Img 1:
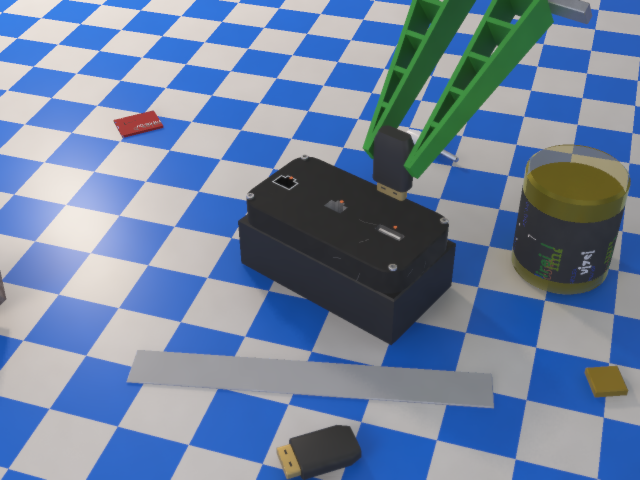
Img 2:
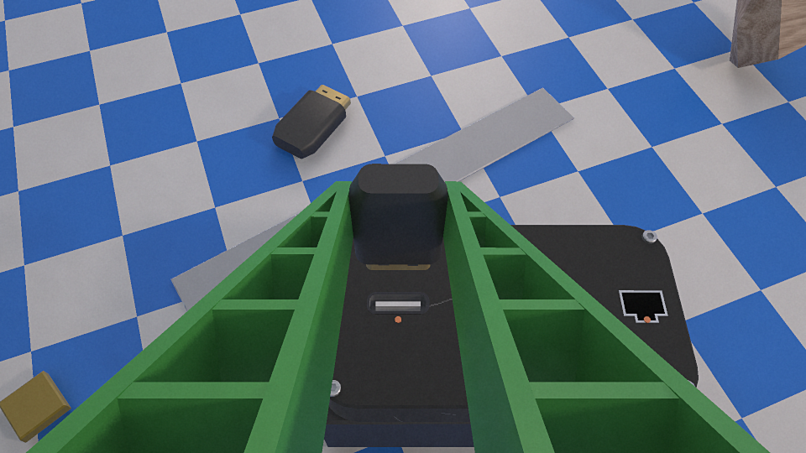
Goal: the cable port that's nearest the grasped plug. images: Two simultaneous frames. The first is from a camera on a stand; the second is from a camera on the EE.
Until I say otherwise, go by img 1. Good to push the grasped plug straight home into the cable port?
Yes. It's lined up and straight, so push it straight in.
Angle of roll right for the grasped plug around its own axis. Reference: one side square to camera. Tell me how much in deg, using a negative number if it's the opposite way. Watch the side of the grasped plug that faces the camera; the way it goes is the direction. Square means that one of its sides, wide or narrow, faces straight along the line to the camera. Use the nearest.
-33
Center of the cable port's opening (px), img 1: (389, 232)
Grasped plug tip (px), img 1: (391, 193)
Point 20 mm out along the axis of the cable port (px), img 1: (391, 204)
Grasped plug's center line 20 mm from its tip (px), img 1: (393, 163)
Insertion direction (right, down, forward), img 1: [0.01, 0.77, 0.64]
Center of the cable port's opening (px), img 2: (398, 302)
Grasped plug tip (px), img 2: (398, 261)
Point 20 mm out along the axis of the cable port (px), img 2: (398, 273)
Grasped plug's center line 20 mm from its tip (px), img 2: (398, 223)
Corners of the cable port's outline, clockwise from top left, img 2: (369, 294), (426, 294), (426, 311), (369, 311)
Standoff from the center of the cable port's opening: 27.5 mm
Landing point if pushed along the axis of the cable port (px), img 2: (398, 302)
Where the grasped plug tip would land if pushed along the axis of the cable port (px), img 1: (389, 232)
